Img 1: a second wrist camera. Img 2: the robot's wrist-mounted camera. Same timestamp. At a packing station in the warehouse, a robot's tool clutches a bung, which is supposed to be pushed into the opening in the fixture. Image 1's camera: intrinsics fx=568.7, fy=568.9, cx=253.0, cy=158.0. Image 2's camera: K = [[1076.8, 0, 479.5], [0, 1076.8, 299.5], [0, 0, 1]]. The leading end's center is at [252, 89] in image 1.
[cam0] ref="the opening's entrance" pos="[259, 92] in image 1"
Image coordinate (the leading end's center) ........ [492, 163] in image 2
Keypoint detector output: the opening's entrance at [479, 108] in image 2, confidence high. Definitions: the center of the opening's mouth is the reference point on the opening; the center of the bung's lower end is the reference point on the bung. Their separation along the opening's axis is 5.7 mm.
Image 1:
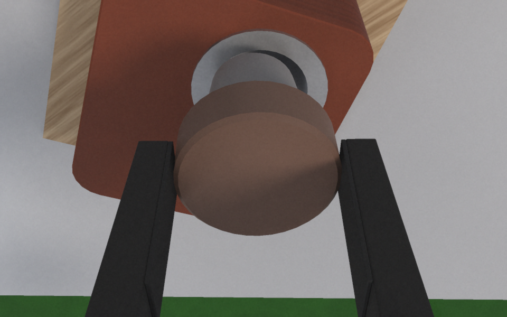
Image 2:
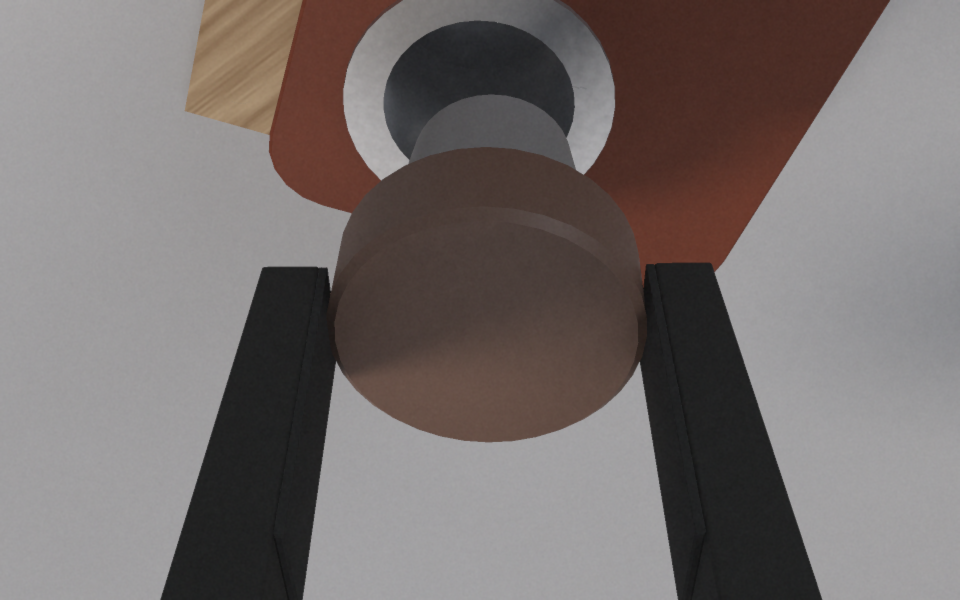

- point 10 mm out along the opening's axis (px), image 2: [478, 150]
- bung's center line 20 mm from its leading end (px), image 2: [488, 260]
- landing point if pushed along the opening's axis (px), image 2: [492, 139]
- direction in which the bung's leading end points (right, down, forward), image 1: [-0.03, -0.66, 0.75]
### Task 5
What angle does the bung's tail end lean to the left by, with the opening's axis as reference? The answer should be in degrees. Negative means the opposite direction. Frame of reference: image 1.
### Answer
-1
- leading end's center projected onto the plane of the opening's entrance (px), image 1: [252, 76]
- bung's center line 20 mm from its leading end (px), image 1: [255, 140]
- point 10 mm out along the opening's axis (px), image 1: [260, 115]
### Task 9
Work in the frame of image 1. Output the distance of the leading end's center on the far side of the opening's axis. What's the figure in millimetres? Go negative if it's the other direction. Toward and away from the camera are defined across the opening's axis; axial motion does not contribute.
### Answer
-4.9
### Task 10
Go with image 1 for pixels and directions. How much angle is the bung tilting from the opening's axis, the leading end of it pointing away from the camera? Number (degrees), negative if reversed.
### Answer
0
